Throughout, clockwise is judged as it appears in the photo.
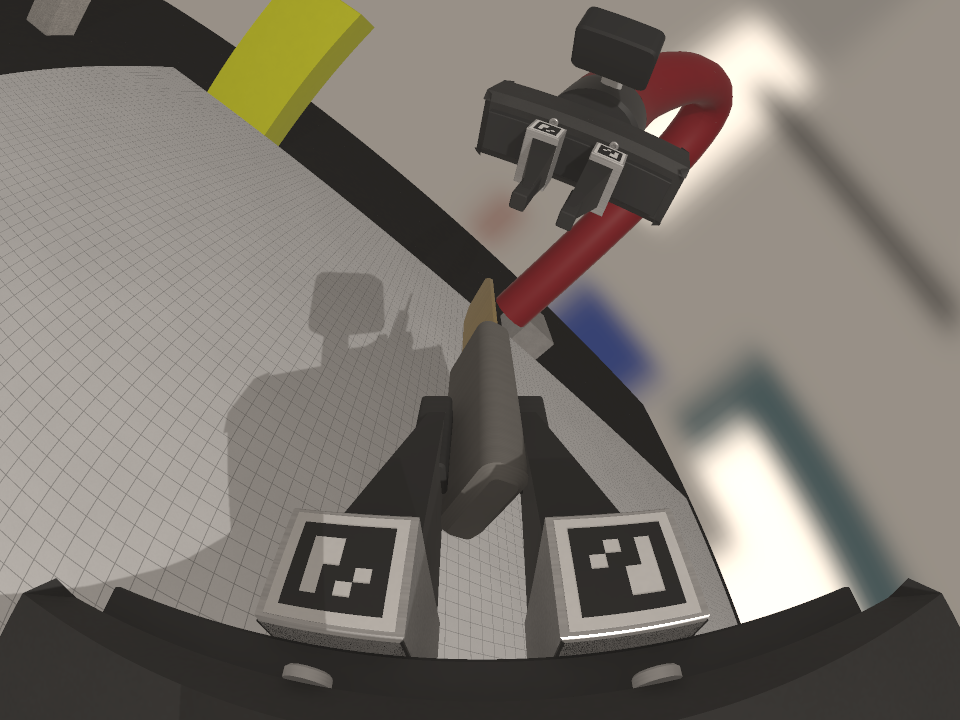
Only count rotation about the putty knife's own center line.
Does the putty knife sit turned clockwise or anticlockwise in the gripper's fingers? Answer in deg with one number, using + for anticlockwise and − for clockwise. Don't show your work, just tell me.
-29.0
